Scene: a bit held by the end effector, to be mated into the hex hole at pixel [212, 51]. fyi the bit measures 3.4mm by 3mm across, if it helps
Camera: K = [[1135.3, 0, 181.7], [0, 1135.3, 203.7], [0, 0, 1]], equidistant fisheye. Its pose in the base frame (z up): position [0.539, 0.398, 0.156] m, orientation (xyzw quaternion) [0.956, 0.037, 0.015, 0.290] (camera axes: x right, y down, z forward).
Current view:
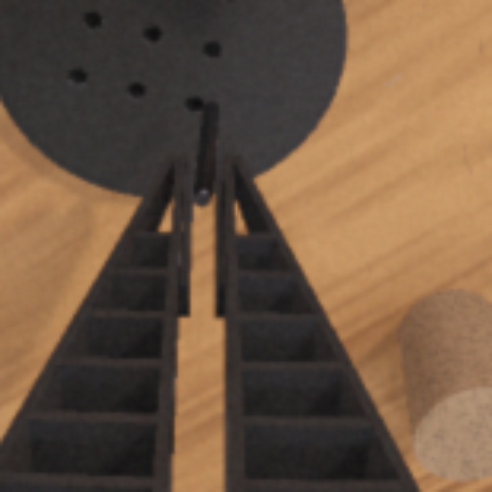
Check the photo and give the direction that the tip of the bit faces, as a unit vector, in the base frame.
[0.08, -0.02, -1.00]

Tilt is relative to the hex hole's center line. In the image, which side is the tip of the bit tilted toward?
Right

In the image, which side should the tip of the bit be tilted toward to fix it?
Left

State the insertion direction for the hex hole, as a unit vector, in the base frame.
[0.00, 0.00, -1.00]

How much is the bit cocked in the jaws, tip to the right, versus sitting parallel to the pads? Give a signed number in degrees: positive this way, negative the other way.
+3

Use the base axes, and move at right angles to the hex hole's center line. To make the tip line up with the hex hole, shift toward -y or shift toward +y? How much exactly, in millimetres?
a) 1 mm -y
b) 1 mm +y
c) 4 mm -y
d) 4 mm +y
d

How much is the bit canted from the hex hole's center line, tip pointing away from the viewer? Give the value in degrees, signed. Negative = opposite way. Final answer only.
+2

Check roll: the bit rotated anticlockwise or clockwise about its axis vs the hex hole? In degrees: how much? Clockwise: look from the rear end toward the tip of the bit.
Unclear from this view: probably between 1 degree clockwise and 46 degrees anticlockwise. I'd look again from closer, or from another side.

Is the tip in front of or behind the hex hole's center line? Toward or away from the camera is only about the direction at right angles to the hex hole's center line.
Behind

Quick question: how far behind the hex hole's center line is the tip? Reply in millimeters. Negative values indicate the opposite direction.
+4

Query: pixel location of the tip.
[211, 108]

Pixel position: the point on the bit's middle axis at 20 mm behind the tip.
[205, 163]

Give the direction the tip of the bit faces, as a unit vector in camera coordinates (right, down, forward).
[0.07, -0.54, 0.84]

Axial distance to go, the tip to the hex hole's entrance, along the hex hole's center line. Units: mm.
15 mm

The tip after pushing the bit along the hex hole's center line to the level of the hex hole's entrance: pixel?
[209, 70]

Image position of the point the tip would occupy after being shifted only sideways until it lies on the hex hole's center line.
[214, 88]

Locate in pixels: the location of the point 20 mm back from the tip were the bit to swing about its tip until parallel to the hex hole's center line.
[215, 166]
